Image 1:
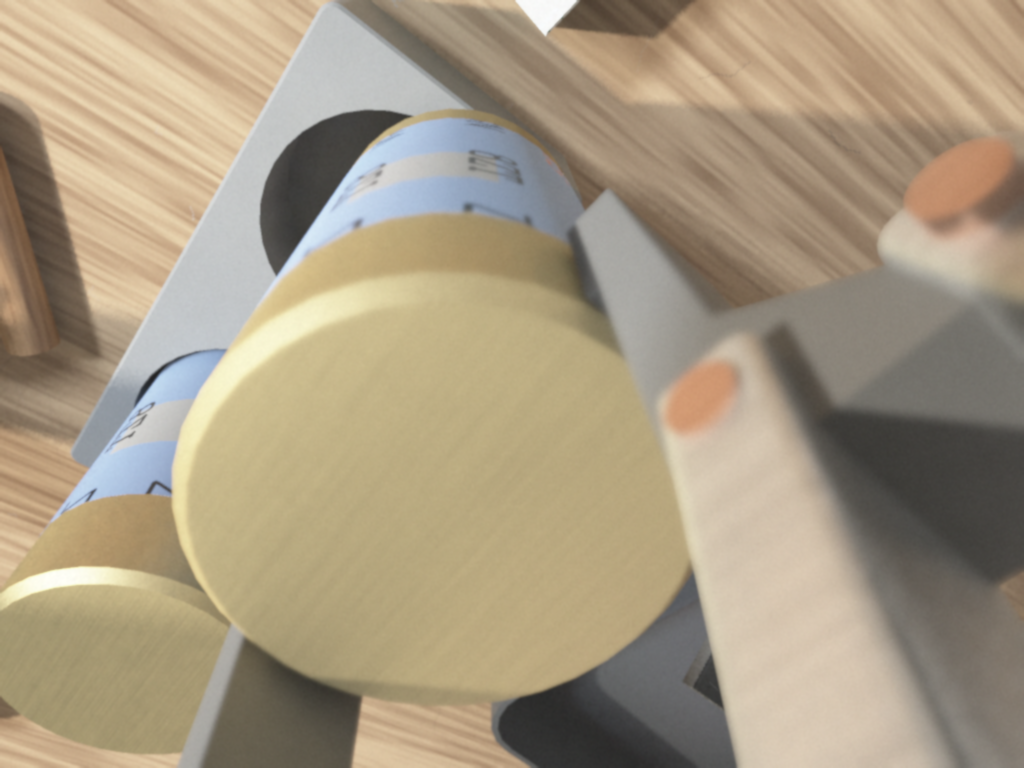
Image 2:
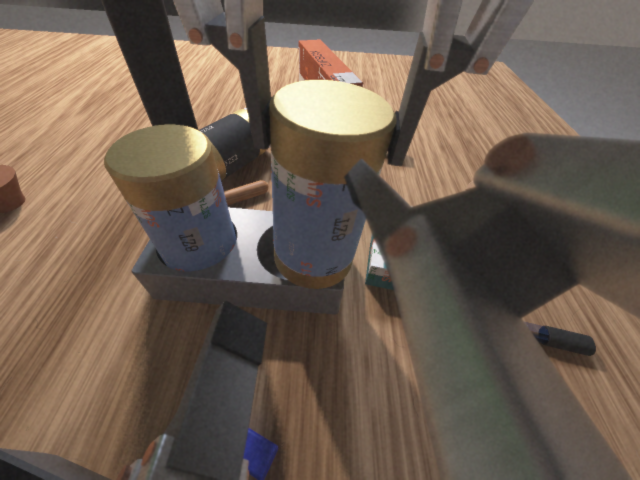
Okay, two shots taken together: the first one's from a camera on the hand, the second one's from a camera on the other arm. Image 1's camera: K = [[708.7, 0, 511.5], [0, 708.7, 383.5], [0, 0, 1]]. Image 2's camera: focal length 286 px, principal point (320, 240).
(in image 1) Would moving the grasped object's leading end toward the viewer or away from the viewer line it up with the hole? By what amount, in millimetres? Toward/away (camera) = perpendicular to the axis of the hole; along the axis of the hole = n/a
Away, 8.1 mm
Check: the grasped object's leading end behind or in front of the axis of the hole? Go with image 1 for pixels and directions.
In front
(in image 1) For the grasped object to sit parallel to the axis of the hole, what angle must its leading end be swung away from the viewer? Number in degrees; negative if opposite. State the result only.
-3
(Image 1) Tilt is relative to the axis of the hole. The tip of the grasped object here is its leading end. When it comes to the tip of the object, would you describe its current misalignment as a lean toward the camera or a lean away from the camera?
Away
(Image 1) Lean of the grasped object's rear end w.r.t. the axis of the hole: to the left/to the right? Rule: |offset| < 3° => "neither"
neither
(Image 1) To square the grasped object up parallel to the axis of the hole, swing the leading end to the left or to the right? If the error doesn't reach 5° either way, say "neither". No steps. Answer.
neither
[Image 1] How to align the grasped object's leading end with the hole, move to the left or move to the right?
Left
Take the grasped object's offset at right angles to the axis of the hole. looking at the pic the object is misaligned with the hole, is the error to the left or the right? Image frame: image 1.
to the right
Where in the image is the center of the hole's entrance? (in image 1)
(383, 236)
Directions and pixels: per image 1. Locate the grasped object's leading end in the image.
(459, 232)
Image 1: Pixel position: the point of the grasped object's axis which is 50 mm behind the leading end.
(456, 311)
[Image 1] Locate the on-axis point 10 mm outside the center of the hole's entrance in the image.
(378, 251)
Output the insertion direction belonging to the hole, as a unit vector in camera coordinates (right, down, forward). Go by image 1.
[-0.04, -0.52, 0.85]
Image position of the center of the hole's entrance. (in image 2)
(296, 247)
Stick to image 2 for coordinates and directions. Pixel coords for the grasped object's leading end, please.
(313, 256)
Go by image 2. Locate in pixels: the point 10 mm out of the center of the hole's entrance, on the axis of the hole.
(295, 238)
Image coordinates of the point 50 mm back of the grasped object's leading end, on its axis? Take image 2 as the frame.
(320, 206)
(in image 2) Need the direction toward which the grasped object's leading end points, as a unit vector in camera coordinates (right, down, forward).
[-0.10, 0.65, 0.75]
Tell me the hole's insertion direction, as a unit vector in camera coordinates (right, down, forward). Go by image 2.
[-0.05, 0.64, 0.76]
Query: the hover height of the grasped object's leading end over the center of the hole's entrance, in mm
7.2 mm
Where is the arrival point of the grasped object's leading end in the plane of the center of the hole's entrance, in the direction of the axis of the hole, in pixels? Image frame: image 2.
(313, 262)
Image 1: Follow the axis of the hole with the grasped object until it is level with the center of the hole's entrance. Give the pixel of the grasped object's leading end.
(459, 222)
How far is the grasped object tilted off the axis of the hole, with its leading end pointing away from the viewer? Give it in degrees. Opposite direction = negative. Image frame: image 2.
-1
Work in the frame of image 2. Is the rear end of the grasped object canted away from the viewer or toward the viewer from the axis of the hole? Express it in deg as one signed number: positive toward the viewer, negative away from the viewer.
-1
